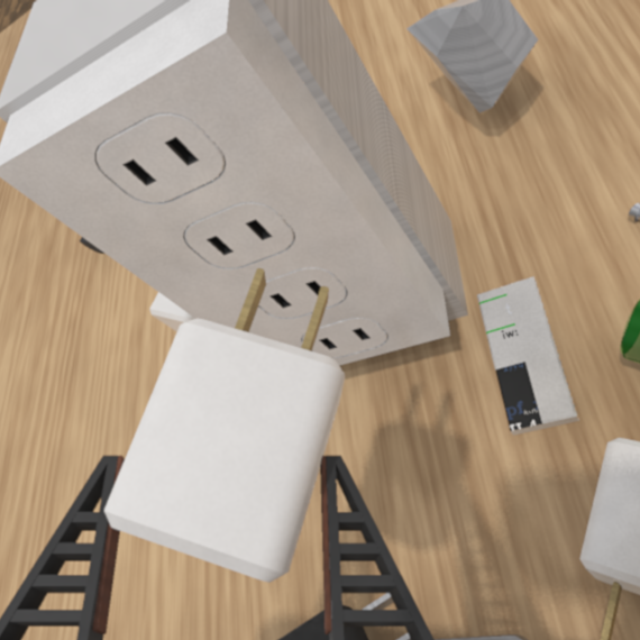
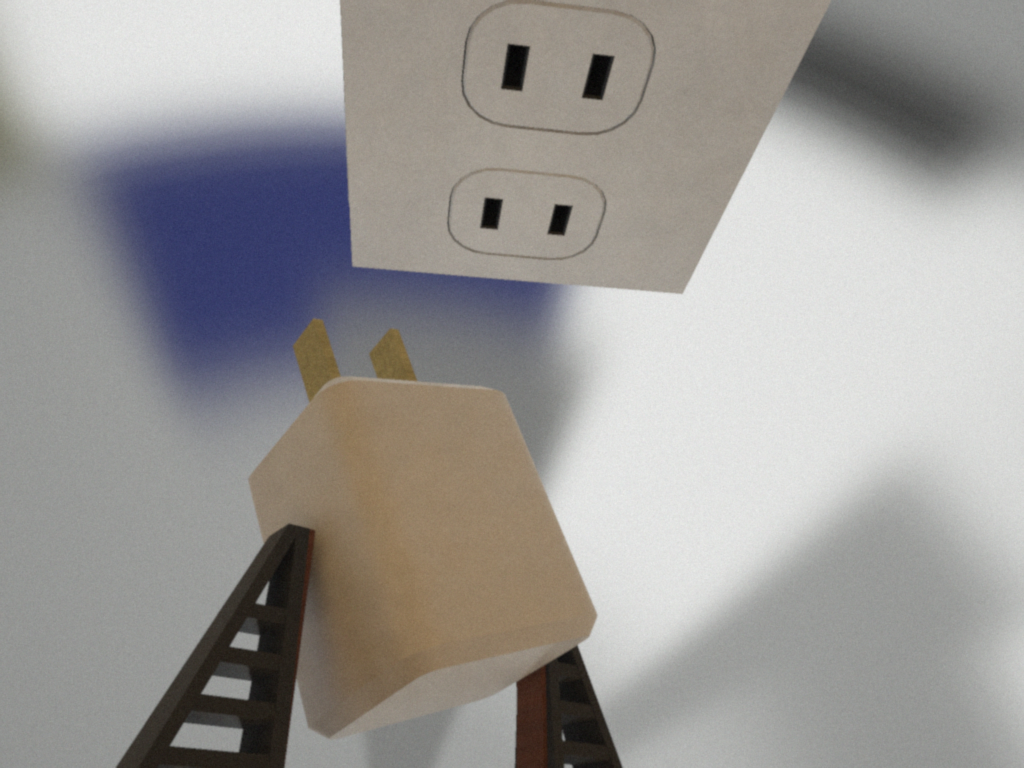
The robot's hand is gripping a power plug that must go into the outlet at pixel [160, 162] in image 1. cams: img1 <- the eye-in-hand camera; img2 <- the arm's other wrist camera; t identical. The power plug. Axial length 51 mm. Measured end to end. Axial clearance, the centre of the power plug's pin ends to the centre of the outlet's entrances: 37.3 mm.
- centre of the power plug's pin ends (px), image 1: (293, 283)
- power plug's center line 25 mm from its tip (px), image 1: (251, 404)
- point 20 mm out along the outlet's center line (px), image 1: (150, 229)
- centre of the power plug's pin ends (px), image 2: (346, 335)
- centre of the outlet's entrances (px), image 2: (525, 217)
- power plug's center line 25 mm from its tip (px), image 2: (396, 487)
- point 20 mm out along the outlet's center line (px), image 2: (526, 304)
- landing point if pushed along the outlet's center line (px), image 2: (369, 152)
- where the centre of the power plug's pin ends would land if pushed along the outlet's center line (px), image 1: (292, 147)
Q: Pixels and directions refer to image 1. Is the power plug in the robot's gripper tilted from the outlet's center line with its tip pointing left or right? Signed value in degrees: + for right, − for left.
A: 16
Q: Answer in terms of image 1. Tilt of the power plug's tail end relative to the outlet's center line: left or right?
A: left
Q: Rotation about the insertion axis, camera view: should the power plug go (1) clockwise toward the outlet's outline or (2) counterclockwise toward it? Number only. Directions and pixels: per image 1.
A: 2
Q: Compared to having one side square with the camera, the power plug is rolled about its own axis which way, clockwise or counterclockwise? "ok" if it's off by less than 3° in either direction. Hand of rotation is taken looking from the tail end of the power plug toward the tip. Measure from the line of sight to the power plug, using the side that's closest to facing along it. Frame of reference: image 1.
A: counterclockwise
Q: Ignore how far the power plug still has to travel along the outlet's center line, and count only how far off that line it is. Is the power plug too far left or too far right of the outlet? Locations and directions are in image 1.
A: right
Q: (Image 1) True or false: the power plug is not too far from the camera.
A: True
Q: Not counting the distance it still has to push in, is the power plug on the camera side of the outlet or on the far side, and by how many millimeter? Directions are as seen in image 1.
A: On the camera side, 8.6 mm.
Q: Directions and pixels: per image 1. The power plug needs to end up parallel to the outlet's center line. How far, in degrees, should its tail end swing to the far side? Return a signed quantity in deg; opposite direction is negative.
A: -13
